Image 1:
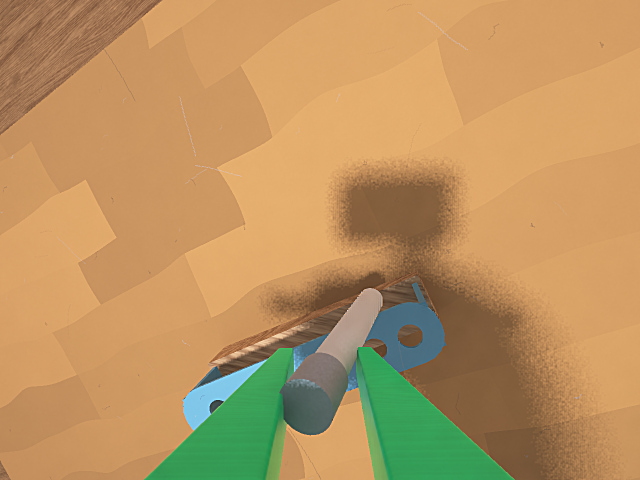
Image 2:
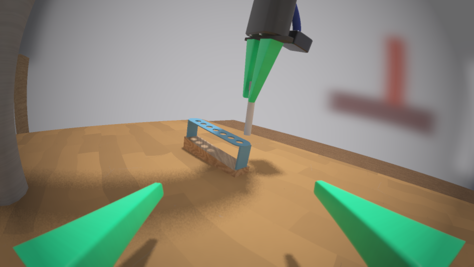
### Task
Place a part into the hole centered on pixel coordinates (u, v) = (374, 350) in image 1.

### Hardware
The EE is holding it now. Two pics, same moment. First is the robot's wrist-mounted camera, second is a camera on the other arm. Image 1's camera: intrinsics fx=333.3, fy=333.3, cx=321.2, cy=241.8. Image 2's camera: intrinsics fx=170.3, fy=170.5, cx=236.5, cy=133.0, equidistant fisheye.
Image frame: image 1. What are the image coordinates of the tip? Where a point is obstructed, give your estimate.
[371, 299]

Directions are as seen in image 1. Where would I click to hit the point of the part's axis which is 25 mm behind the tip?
[359, 318]

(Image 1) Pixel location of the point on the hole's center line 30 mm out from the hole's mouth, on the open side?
[374, 385]

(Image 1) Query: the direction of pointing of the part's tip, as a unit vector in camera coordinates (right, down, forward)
[0.32, -0.13, 0.94]

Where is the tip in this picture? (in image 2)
[247, 135]

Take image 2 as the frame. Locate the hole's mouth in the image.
[230, 137]

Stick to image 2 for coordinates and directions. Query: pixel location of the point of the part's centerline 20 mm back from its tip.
[248, 122]

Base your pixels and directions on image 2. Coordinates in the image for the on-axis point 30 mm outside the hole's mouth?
[234, 117]

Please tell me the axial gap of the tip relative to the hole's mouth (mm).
4.7

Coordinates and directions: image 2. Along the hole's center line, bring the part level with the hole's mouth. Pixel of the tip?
[246, 137]

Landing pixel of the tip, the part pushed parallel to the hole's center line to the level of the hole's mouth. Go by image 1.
[371, 296]

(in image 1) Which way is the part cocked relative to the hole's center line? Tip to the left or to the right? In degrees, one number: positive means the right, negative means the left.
9

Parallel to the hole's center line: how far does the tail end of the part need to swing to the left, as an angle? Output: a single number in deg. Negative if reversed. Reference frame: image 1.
-9

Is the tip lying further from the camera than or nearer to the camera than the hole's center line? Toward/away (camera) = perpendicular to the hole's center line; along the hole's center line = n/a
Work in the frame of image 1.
Nearer

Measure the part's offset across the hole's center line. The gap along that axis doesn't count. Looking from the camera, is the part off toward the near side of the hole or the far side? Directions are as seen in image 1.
Near side

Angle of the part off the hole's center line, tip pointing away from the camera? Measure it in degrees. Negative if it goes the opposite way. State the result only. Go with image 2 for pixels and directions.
-9

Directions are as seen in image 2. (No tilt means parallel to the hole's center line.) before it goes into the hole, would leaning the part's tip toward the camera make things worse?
yes
